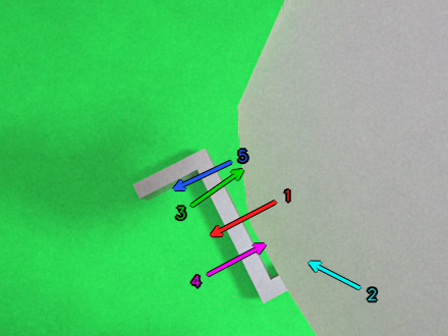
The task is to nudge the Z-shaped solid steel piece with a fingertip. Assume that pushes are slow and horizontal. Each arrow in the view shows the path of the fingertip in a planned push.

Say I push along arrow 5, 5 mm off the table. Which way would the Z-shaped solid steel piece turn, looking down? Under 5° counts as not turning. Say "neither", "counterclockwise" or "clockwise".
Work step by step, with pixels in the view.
The push goes from (230, 162) to (175, 188).
In the view, it goes mostly left.
The center of mass is at (234, 223).
The push's line passes above the center of mass.
Pushing left, above the center of mass, turns it counterclockwise.
Answer: counterclockwise
